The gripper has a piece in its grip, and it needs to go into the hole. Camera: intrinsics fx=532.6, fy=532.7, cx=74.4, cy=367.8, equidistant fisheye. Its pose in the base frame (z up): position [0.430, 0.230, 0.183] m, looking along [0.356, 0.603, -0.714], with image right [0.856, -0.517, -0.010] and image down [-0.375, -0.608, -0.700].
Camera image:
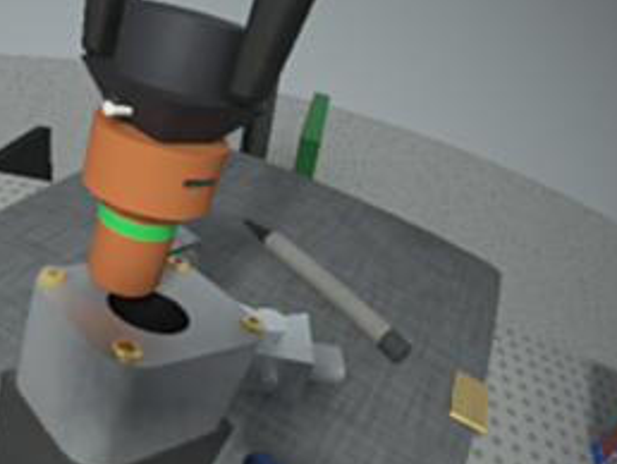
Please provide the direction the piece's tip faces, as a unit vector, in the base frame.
[-0.15, 0.08, -0.98]

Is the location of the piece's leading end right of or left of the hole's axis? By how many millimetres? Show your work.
Tip at (123, 274), hole at (148, 309)
Gap along the axis ≈ 3.4 mm
Pushed straight in, it lands at (119, 286)
Its miss has a component of 34.7 px left
Scale that way ≈ 4.12 px/mm
Offset = 34.7 / 4.12 = 8.4 mm
Final answer: left, 8.4 mm

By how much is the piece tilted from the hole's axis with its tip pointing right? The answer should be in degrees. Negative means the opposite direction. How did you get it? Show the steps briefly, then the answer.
Tip at (123, 274)
50 mm back along its center line: (175, 77)
If it were straight, that would be at (181, 75)
The difference has a component of 4.0 px left
At about 4.88 px/mm, that's 4.0 / 4.88 = 0.8 mm
Its back end leans asin(0.8 / 50) = 1° that way, so its tip points right
Final answer: 1

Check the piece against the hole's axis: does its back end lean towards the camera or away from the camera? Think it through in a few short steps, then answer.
If it were straight, the piece would be seen about 64° from end-on
It's seen about 57° from end-on
Its back end leans 64 - 57 = 7° towards the camera, so its tip points away from the camera
Final answer: towards

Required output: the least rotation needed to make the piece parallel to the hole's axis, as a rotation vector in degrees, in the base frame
[-4, 6, 1]

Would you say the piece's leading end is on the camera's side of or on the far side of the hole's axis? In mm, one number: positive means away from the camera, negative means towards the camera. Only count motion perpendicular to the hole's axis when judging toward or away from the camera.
6.8

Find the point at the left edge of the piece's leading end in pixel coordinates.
(89, 264)

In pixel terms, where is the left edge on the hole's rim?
(107, 295)

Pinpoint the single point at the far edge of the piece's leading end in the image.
(129, 257)

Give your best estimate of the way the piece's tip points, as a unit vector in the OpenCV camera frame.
[-0.16, 0.70, 0.70]

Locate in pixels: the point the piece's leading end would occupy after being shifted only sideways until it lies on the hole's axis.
(152, 297)
